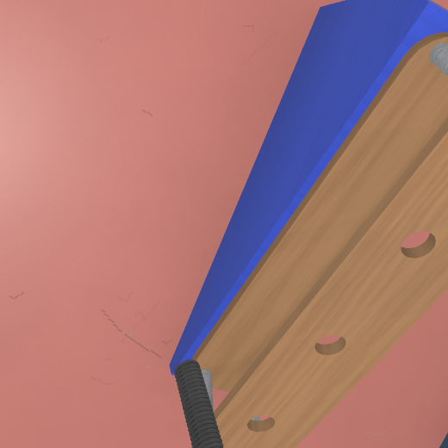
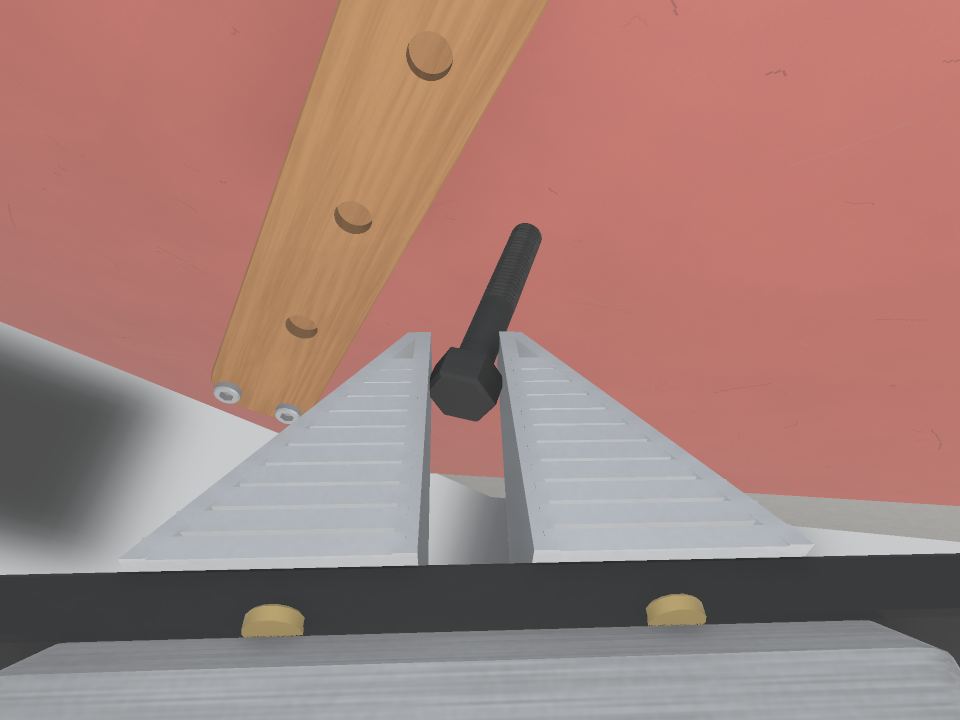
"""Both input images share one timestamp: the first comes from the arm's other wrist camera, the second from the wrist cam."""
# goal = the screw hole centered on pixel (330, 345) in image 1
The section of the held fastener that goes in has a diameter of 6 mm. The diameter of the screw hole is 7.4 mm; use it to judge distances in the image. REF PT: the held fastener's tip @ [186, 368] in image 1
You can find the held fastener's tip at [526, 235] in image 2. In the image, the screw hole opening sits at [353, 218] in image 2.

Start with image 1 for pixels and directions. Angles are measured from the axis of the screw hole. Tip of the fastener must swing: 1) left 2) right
2

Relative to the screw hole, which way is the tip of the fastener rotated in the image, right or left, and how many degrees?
Left, 14 degrees

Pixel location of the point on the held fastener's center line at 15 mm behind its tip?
[203, 431]

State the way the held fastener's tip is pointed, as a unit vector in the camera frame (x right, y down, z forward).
[-0.32, -0.48, 0.82]

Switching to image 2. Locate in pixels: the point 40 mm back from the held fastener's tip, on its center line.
[463, 386]

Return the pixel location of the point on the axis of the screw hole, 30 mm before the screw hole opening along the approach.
[316, 321]

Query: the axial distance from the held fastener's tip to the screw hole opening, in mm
3.1 mm

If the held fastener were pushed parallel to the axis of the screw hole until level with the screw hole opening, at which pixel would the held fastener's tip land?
[526, 226]

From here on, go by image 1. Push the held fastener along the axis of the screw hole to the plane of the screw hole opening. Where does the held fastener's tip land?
[186, 356]
